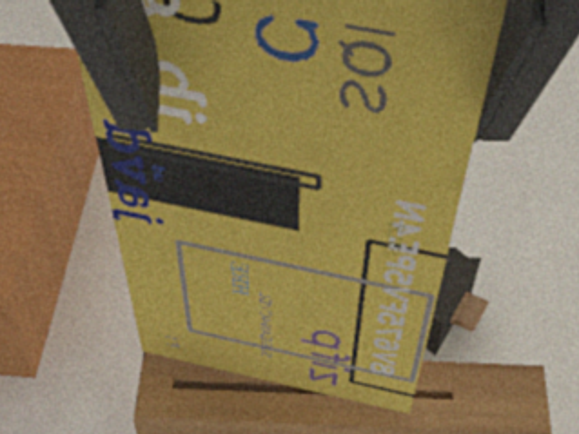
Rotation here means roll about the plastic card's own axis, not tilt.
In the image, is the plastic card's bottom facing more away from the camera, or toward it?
Away
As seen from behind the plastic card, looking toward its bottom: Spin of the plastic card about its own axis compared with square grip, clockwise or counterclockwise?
Clockwise
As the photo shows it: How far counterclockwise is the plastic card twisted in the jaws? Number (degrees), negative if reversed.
-13
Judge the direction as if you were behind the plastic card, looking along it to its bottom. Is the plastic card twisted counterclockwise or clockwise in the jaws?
Clockwise
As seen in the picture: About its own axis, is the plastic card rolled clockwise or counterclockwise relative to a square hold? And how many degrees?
Clockwise, 13 degrees
